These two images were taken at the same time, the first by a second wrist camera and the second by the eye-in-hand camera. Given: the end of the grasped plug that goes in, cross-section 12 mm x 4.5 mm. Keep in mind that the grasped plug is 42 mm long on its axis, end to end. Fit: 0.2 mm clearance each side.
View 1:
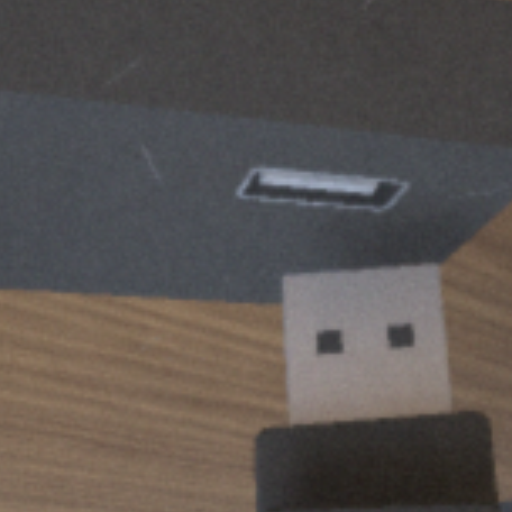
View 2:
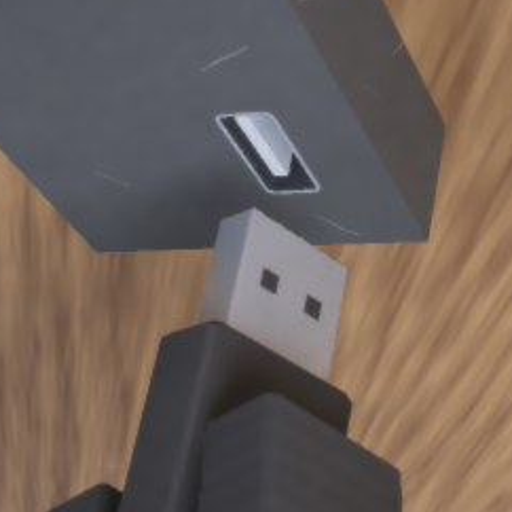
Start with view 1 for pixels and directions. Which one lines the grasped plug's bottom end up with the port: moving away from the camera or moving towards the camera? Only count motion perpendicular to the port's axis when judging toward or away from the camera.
away
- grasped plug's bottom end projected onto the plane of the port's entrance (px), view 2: [302, 163]
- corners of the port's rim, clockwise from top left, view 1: [257, 168], [406, 183], [383, 208], [239, 195]
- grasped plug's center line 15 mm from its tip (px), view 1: [375, 469]
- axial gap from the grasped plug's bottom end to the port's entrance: 8.5 mm
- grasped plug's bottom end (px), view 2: [285, 243]
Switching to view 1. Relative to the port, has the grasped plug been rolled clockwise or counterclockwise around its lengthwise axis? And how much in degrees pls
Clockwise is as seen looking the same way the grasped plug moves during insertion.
counterclockwise, 23.7 degrees
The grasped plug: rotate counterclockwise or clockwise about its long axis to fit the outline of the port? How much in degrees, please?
clockwise, 23.7 degrees
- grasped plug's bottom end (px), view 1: [361, 277]
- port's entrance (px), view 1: [323, 189]
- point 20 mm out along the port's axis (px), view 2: [225, 351]
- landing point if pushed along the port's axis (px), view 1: [354, 177]
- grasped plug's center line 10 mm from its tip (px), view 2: [264, 344]
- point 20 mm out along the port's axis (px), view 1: [338, 431]
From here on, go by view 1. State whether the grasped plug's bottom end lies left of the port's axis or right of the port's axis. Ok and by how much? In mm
right, 2.6 mm
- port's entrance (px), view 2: [269, 154]
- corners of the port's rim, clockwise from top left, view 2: [217, 117], [268, 113], [318, 189], [270, 191]
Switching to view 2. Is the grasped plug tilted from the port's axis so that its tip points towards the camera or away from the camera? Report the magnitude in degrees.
0.0 degrees
